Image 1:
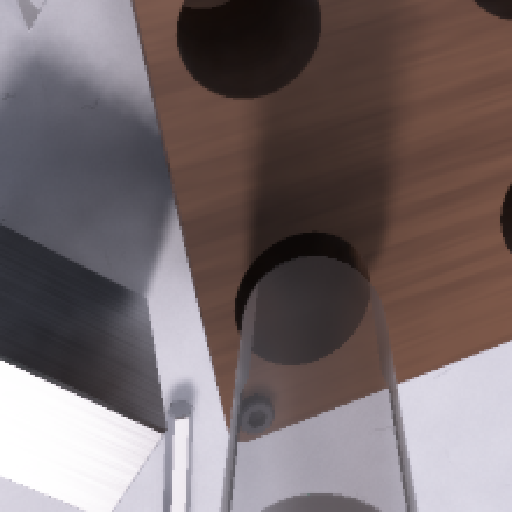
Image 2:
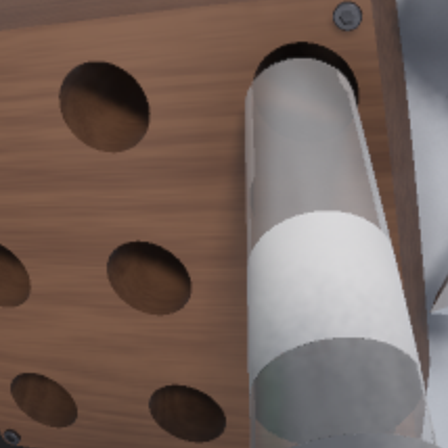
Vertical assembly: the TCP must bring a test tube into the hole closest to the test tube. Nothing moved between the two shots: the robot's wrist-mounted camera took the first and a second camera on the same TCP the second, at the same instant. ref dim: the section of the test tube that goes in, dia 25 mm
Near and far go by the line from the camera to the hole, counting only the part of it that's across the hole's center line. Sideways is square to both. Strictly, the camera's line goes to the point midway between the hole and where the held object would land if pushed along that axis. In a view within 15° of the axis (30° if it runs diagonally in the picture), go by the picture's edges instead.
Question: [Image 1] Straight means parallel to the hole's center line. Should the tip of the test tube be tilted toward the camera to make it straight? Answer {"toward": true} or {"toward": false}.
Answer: {"toward": true}
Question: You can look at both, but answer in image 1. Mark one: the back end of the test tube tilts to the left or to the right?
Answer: left
